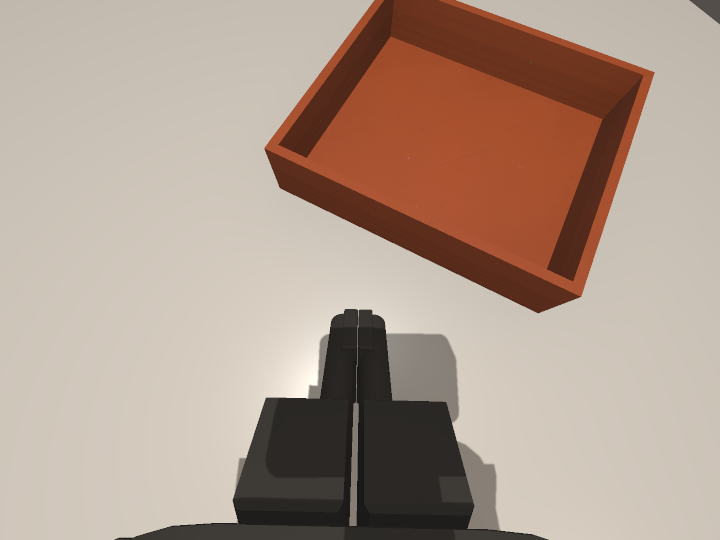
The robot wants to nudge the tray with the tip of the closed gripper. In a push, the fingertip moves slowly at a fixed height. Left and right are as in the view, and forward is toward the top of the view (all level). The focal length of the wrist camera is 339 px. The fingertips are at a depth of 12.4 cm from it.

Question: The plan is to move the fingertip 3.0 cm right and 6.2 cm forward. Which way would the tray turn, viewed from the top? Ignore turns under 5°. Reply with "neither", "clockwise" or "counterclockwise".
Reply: neither

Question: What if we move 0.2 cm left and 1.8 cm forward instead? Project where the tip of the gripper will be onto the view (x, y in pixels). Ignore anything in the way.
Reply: (352, 288)

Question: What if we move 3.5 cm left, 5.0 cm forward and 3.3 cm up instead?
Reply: (250, 164)
